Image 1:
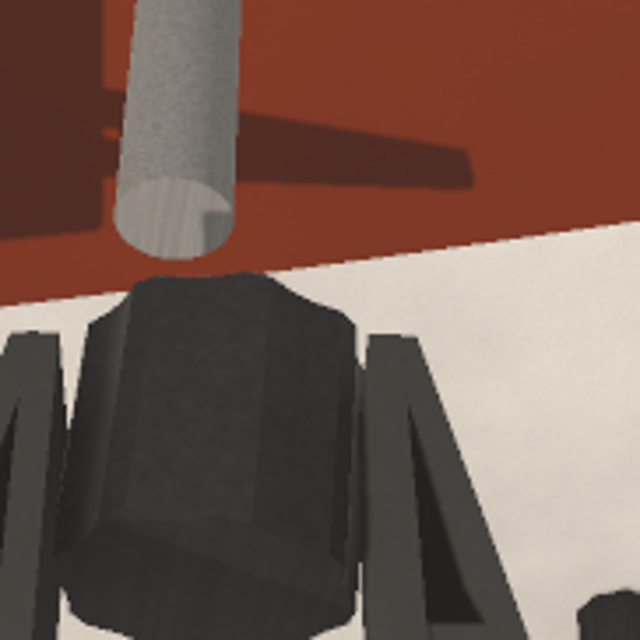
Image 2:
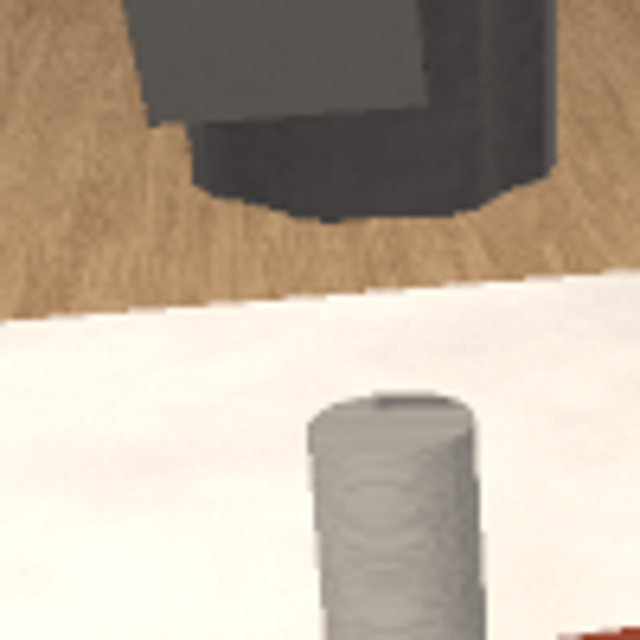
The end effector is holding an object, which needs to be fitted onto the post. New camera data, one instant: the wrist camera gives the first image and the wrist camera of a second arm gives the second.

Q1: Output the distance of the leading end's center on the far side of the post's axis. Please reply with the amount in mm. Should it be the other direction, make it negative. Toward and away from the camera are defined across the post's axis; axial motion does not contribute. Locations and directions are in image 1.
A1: -0.6

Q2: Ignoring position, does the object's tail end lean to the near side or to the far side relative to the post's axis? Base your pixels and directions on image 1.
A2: far side

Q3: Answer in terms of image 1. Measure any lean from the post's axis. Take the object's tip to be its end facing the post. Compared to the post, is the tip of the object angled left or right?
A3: Right.

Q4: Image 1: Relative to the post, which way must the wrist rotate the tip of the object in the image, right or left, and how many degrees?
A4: Left, 3 degrees

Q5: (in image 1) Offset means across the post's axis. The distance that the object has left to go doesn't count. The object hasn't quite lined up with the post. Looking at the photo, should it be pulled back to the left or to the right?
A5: It should be pulled back to the left.

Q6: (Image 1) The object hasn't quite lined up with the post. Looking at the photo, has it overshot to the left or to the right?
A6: It has overshot to the right.
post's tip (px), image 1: (173, 219)
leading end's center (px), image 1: (227, 354)
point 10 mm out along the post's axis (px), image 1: (166, 329)
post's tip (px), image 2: (391, 422)
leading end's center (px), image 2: (371, 163)
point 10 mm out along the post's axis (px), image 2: (377, 231)
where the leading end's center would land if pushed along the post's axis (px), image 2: (387, 393)
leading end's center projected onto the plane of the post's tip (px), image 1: (232, 216)
